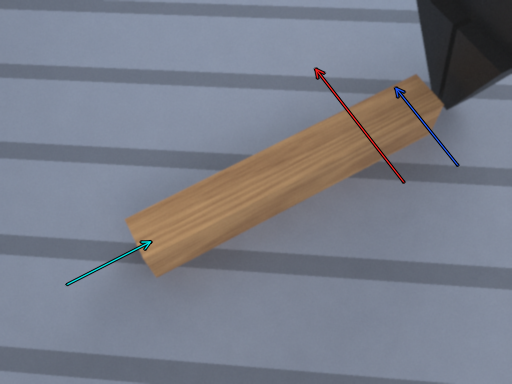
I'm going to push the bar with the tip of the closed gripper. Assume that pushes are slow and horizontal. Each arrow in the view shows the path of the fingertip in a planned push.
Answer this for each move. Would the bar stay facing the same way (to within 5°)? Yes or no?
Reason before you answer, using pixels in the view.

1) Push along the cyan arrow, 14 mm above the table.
Center of mass: [290, 172]
Path: [67, 284] to [150, 241]
The line of the push goes through the center of mass.
That leaves almost no lever to turn it.
Answer: Yes
